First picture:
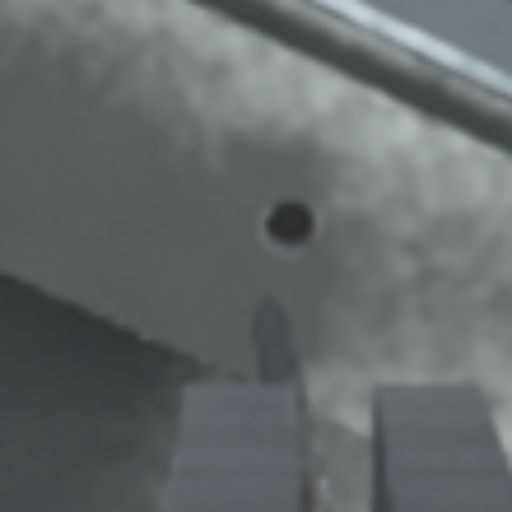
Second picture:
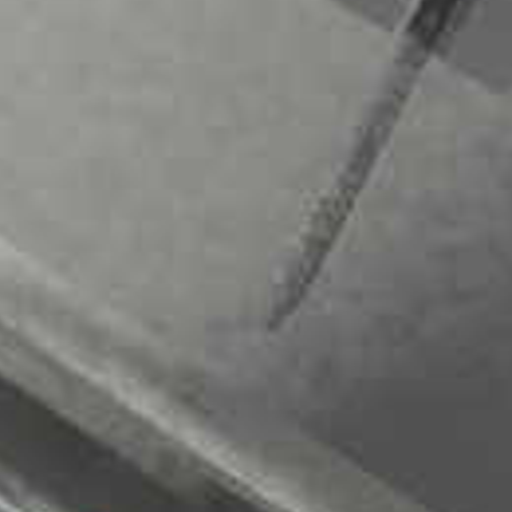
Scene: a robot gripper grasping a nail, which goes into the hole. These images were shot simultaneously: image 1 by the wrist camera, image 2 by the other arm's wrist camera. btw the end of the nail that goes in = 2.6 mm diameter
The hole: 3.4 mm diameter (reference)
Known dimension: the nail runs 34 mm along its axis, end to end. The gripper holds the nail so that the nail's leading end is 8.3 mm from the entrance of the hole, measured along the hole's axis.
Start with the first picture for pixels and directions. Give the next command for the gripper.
Shift the nail 2.5 mm right. Then guide it straight in.
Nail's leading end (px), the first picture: (265, 295)
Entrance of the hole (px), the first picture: (291, 229)
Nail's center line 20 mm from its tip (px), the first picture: (299, 470)
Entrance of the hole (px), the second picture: (199, 403)
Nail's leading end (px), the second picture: (270, 329)
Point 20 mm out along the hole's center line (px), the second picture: (306, 192)
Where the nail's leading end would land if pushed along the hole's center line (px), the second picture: (226, 415)
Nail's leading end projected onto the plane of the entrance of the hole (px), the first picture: (254, 234)
